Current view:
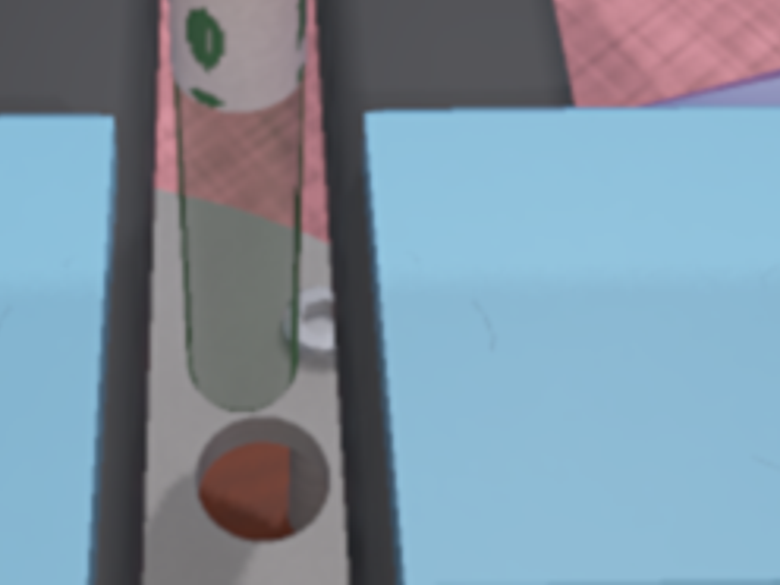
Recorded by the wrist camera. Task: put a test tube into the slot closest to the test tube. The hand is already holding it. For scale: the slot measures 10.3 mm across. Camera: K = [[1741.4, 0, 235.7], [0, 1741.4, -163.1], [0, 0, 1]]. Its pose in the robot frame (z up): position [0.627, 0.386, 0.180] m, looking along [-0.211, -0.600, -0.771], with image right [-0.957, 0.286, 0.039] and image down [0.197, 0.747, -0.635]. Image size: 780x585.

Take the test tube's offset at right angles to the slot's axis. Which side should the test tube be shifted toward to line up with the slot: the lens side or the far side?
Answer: the lens side

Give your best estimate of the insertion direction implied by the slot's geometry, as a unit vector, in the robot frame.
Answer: [0.00, 0.17, -0.99]

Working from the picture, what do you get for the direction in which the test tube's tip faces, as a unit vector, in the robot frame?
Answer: [0.00, 0.17, -0.99]

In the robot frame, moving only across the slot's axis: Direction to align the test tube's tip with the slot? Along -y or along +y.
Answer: +y

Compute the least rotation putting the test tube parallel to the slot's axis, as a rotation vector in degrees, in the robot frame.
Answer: [0, 0, 0]

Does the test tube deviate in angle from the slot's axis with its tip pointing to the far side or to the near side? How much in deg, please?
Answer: 0 degrees

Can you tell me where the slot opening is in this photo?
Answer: (262, 477)

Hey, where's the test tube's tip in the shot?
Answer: (242, 367)

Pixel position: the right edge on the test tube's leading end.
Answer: (292, 367)

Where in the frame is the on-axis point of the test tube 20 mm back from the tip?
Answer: (240, 196)

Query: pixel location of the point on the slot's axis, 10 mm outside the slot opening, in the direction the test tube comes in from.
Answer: (262, 406)

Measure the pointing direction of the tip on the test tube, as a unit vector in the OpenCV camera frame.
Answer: [0.01, 0.75, 0.66]

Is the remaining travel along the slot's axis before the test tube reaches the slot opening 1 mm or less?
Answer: No

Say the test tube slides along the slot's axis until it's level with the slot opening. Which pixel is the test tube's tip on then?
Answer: (244, 455)

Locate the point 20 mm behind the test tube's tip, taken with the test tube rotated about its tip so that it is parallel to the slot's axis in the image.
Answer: (240, 196)
